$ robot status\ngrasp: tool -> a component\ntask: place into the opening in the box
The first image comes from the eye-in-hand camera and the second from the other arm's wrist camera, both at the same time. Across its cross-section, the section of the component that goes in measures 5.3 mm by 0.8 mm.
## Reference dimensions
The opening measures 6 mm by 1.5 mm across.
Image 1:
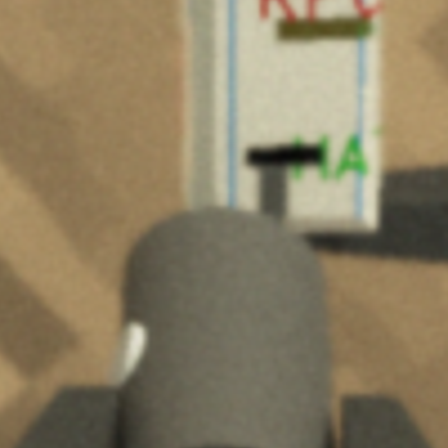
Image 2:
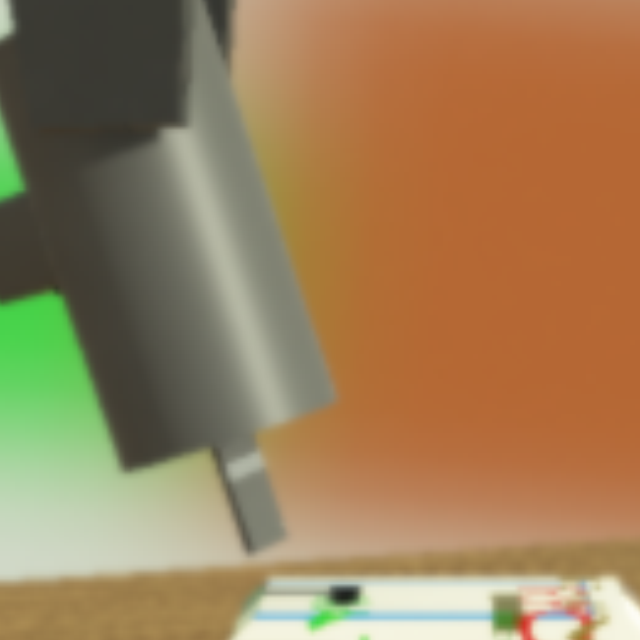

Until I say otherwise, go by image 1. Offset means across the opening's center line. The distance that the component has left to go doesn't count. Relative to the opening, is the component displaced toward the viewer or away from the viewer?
Away from the viewer
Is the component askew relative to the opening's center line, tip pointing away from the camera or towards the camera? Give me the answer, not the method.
Towards
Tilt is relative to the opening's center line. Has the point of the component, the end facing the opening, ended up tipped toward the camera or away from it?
Toward the camera
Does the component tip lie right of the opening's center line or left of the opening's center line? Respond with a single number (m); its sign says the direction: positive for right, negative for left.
-0.006
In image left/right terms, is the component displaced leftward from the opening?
Yes
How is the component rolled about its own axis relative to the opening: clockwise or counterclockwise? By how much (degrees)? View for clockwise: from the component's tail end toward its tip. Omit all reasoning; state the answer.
21° clockwise
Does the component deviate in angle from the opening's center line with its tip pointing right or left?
Right
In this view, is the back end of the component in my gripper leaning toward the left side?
Yes
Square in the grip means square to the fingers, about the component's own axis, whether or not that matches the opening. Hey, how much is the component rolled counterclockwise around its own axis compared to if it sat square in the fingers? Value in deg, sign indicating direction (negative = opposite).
-20
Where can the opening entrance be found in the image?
(284, 156)
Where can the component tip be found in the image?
(224, 228)
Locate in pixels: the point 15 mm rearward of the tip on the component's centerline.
(225, 345)
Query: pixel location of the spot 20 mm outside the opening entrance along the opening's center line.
(313, 229)
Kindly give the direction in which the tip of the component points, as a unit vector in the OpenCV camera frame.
[0.01, -0.60, 0.80]
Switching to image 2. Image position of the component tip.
(268, 546)
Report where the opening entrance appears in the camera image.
(344, 594)
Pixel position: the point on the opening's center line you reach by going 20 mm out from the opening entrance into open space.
(342, 274)
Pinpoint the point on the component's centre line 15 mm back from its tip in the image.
(192, 324)
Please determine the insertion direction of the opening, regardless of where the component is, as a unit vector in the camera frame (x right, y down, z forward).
[0.00, 0.98, 0.21]
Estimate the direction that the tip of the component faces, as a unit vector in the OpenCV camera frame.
[0.31, 0.94, 0.13]
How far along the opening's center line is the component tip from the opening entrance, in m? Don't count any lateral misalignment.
0.002 m
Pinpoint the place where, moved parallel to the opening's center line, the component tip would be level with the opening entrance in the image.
(268, 579)
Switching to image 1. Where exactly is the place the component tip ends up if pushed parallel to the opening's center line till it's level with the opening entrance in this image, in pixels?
(222, 220)
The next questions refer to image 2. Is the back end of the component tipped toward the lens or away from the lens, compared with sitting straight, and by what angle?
Away from the lens, 5°
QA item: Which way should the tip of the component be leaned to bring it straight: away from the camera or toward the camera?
The tip should be leaned 5° away from the camera.
